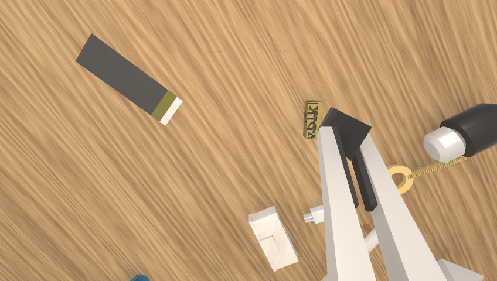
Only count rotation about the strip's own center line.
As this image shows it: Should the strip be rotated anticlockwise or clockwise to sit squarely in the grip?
anticlockwise
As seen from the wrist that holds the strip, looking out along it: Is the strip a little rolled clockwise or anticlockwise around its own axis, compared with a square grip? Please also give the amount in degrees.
26 degrees clockwise
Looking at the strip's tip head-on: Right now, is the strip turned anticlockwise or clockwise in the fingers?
anticlockwise
